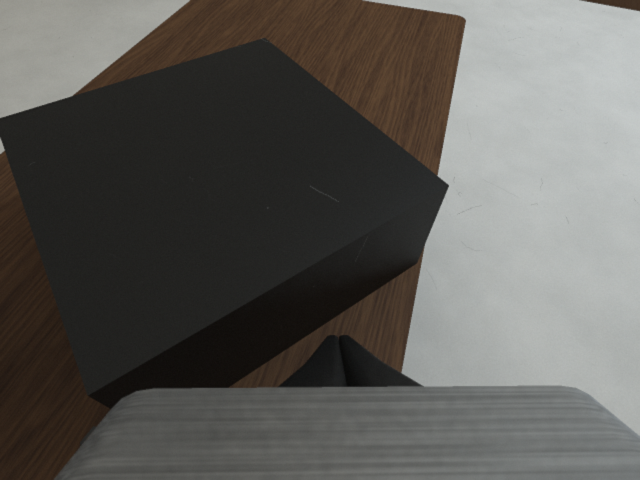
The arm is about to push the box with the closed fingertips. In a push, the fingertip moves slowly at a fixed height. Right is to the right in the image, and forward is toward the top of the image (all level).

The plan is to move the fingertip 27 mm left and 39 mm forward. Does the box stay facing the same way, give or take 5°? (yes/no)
yes

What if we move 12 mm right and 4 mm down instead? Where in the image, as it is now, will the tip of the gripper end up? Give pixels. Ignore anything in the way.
(368, 354)

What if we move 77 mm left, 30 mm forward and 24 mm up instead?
(121, 239)

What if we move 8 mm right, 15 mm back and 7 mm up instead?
(366, 386)

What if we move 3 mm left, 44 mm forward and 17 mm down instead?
(326, 270)
